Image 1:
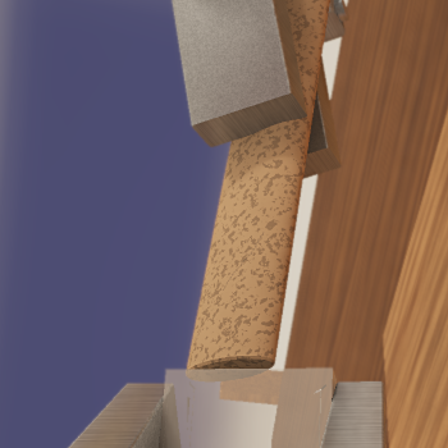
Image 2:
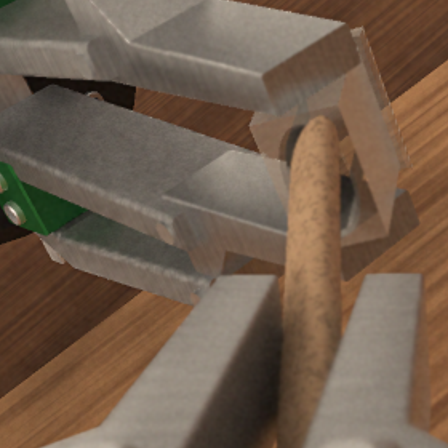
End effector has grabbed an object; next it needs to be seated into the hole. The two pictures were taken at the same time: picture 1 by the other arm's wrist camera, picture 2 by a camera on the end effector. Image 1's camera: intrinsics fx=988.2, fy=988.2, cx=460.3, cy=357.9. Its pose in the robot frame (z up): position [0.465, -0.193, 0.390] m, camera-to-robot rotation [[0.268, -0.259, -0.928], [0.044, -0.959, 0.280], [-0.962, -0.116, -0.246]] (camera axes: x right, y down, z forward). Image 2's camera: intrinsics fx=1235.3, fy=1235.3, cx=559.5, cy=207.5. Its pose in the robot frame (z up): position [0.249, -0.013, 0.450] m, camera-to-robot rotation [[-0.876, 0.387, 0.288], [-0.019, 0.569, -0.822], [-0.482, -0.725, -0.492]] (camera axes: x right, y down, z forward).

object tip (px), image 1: (229, 370)
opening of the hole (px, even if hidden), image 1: (258, 384)
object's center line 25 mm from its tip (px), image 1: (255, 222)
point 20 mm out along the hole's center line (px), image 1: (266, 253)
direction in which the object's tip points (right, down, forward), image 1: [-0.05, 0.89, -0.44]
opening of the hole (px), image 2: (320, 182)
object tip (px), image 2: (314, 162)
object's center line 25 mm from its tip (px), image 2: (312, 266)
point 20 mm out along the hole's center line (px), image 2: (299, 259)
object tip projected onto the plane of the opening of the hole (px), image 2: (317, 154)
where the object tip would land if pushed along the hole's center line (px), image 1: (228, 386)
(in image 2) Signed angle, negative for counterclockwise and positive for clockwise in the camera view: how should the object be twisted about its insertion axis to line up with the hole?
-29°
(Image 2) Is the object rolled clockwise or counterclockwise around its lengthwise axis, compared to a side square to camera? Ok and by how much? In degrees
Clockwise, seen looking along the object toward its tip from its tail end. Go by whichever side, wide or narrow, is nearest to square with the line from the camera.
8° clockwise
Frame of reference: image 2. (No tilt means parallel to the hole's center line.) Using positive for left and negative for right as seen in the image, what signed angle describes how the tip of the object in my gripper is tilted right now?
8°
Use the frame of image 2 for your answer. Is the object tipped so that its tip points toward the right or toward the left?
Its tip points toward the left.
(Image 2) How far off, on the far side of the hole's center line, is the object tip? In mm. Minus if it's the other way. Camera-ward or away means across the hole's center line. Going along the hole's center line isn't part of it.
-4
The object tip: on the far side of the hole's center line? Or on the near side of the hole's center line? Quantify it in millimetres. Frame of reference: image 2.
4 mm to the near side
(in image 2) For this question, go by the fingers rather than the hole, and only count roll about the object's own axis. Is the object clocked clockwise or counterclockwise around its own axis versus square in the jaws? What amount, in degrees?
15° clockwise
